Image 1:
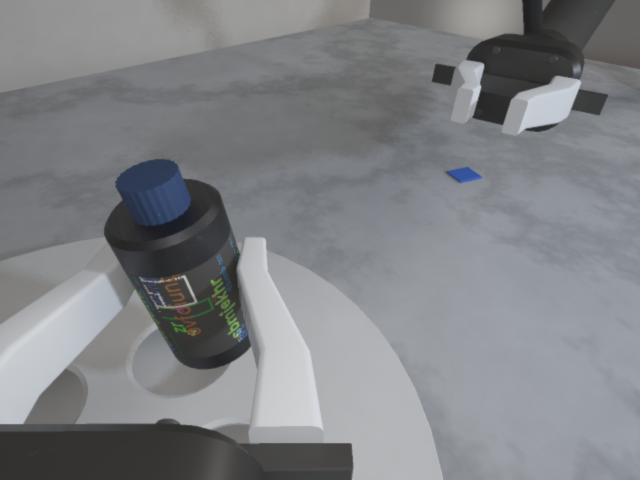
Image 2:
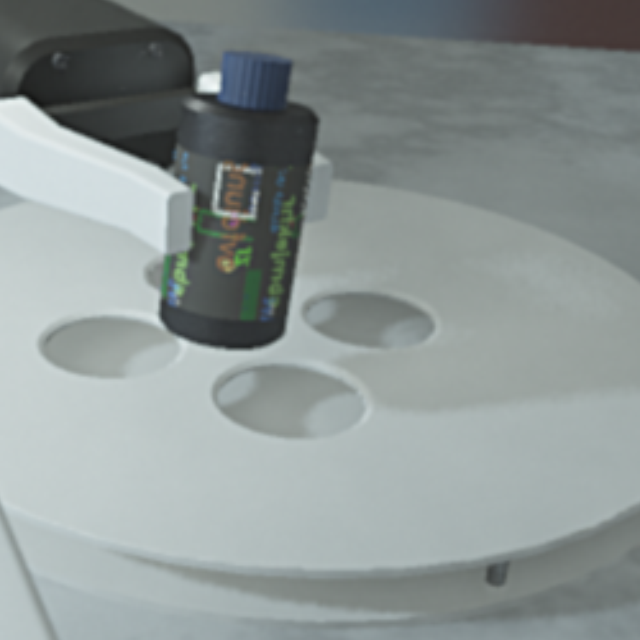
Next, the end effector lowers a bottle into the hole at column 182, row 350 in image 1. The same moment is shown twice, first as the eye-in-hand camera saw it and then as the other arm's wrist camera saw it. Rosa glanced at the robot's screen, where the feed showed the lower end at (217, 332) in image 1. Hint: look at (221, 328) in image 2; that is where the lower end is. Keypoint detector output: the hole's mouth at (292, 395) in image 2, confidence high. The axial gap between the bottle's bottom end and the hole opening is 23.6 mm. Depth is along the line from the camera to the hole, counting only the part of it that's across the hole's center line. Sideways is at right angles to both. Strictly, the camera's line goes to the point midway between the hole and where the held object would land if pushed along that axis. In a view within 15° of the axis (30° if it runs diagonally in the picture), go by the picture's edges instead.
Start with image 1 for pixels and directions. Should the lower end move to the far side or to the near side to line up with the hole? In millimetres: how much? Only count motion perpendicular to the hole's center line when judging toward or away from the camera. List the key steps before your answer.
Image 1: lower end at (217, 332), hole at (182, 350)
Image 2: lower end at (221, 328), hole at (292, 395)
Let g be the gap along the axis, d the offset away from image 1's camera, and s the offset to the right in image 1
s ≈ 15.9 mm
In image 1 it looks 2.4 mm out along the axis: 0.65 g + 0.76 d - 0.04 s = 2.4
In image 2 it looks 17.3 mm out along the axis: 0.86 g - 0.24 d - 0.44 s = 17.3
Solving: g = 23.7 mm, d = -16.3 mm
Answer: 16.3 mm to the far side
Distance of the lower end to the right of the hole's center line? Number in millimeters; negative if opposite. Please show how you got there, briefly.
Lower end at (217, 332), hole at (182, 350)
Gap along the axis ≈ 23.6 mm
Pushed straight in, it lands at (224, 367)
Its miss has a component of 37.0 px right
Scale that way ≈ 2.33 px/mm
Offset = 37.0 / 2.33 = 15.9 mm
Answer: 15.9
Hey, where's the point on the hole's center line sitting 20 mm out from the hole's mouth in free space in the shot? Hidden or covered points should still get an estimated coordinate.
(174, 321)
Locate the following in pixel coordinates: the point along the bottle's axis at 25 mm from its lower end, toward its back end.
(199, 291)
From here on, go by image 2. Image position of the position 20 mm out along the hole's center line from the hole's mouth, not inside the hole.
(296, 336)
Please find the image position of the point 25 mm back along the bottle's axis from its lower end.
(232, 245)
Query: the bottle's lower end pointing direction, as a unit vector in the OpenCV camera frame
[-0.12, 0.92, 0.36]
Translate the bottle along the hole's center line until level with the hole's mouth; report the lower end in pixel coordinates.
(217, 399)
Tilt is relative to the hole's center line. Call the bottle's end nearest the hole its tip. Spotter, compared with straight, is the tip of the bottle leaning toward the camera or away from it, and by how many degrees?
Toward the camera, 7°
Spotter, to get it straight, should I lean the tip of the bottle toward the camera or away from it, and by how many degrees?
Away from the camera, 7°
